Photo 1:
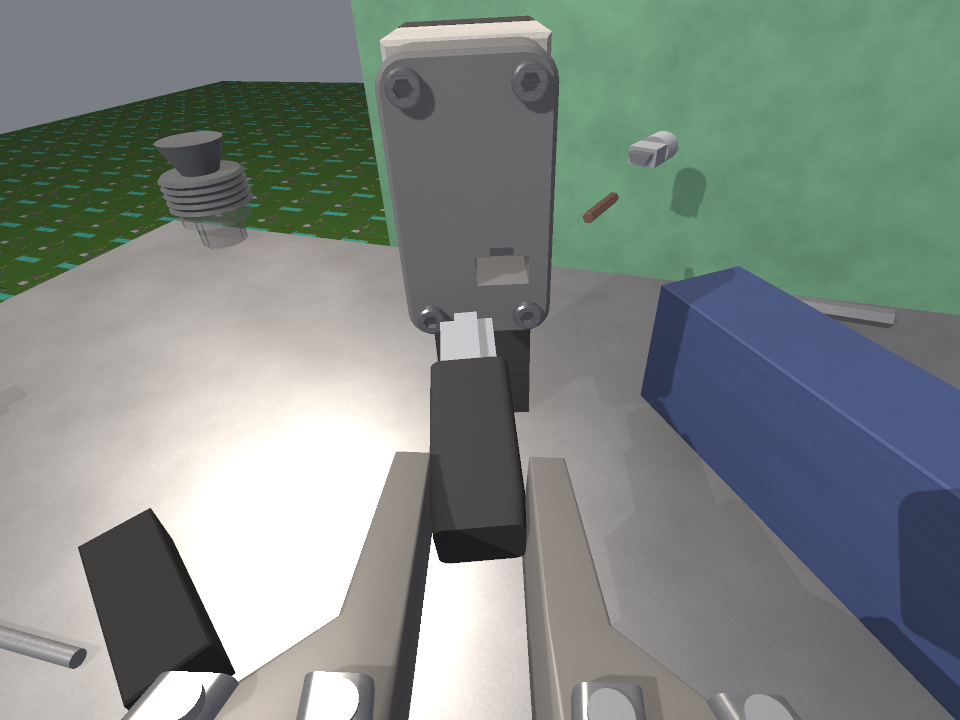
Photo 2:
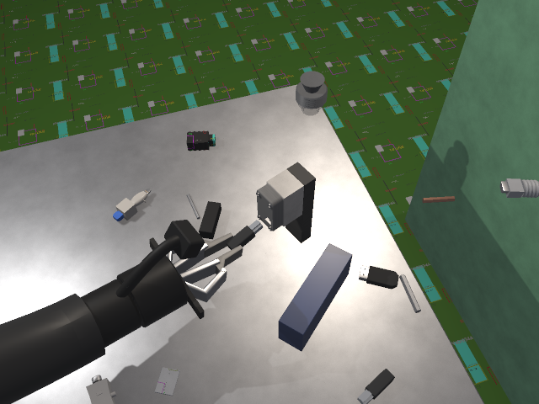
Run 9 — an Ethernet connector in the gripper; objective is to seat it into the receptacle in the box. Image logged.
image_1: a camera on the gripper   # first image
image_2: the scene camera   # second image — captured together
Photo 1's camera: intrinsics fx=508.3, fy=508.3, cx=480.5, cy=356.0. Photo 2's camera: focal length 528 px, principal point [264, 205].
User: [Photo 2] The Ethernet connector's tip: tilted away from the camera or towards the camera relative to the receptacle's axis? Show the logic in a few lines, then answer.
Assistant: If it were straight, the Ethernet connector would be seen about 71° from end-on
It's seen about 77° from end-on
Its back end leans 77 - 71 = 6° away from the camera, so its tip points towards the camera
Answer: towards

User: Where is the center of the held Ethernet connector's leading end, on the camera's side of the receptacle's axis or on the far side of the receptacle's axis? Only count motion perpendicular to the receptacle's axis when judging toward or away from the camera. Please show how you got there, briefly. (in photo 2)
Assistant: Photo 2: tip at [259, 223], receptacle at [267, 220]
Photo 1: tip at [467, 329], receptacle at [502, 271]
Let g be the gap along the axis, d the offset away from photo 2's camera, and s the offset downward in photo 2
s ≈ -2.1 mm
In photo 2 it looks 10.8 mm out along the axis: 0.94 g + 0.35 d = 10.8
In photo 1 it looks 12.3 mm out along the axis: 0.46 g + 0.74 d + 0.49 s = 12.3
Solving: g = 6.2 mm, d = 14.1 mm
Answer: far side

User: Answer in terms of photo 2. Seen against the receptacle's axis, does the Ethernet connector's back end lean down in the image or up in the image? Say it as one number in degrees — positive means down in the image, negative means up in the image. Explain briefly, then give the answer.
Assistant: Tip at [259, 223]
50 mm back along its center line: [230, 248]
If it were straight, that would be at [228, 244]
The difference has a component of 4.4 px down in the image
At about 0.78 px/mm, that's 4.4 / 0.78 = 5.6 mm
Its back end leans asin(5.6 / 50) = 6° that way, so its tip points up in the image
Answer: 6
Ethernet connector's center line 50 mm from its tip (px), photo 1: [480, 541]
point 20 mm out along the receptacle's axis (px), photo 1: [507, 319]
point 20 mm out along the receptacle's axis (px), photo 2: [255, 228]
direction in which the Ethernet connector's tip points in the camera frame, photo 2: [0.75, -0.62, 0.24]
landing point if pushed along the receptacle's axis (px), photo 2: [263, 221]
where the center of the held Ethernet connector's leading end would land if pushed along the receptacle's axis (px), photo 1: [467, 315]

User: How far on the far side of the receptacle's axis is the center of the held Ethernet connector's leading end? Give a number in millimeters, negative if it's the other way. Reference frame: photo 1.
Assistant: 11.2

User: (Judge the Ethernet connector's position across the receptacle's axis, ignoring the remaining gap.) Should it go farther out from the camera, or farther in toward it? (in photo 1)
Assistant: Farther in toward the camera, 11.2 mm.

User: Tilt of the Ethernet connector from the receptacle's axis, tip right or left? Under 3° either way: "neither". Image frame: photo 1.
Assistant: neither

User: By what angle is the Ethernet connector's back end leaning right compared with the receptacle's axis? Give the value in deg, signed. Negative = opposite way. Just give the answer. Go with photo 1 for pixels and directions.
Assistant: 2
